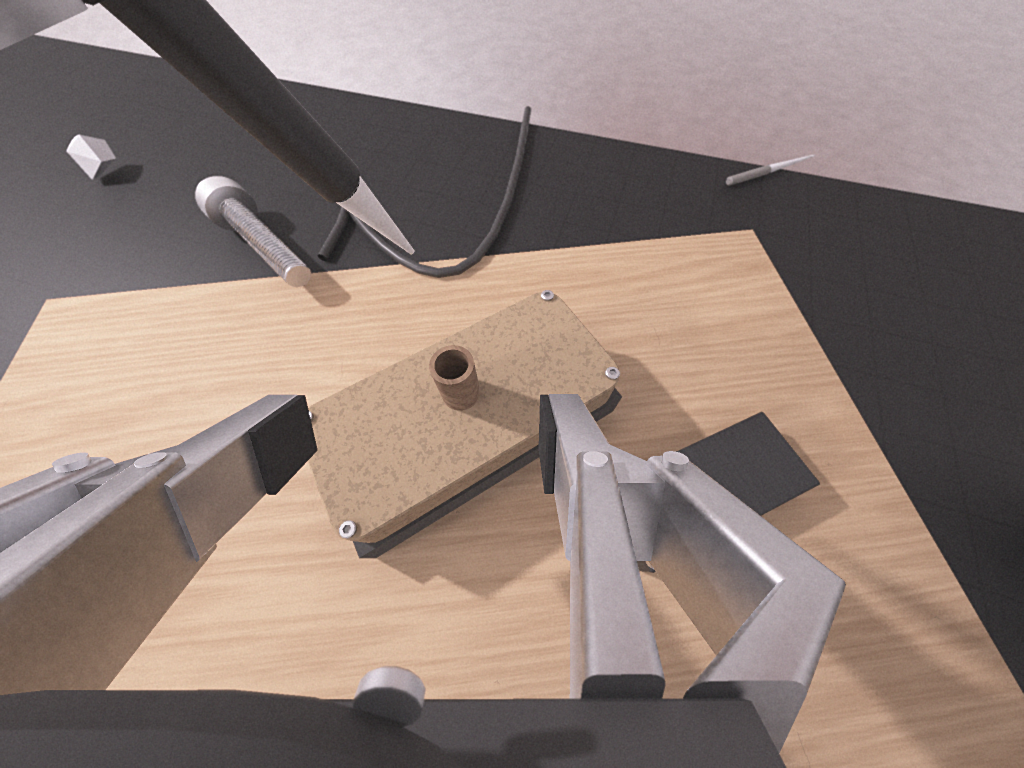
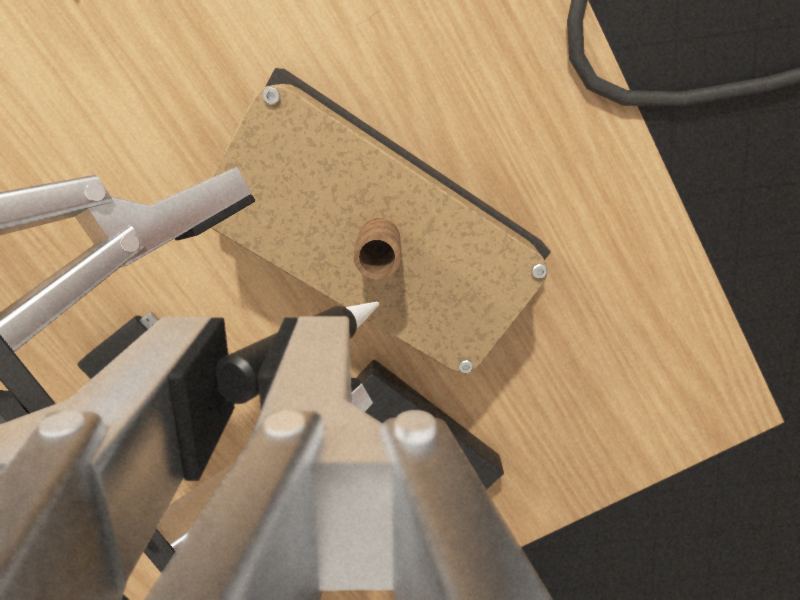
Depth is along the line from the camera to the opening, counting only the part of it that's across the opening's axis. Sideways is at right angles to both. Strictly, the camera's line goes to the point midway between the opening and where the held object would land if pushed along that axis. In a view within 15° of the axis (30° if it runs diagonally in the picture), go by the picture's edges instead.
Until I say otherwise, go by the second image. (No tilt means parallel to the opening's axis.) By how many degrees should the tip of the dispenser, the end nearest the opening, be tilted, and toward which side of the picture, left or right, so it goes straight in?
20° to the left

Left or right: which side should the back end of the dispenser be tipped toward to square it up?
Right

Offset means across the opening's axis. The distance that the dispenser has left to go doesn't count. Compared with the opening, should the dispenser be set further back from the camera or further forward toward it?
Further back

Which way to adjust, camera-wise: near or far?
Far.

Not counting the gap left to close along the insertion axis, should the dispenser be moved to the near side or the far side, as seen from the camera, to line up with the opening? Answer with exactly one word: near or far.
far

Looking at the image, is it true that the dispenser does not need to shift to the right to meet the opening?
Yes

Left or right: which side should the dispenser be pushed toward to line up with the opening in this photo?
left

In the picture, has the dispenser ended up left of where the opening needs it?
No

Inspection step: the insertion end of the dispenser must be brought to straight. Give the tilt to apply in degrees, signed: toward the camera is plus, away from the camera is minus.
7°
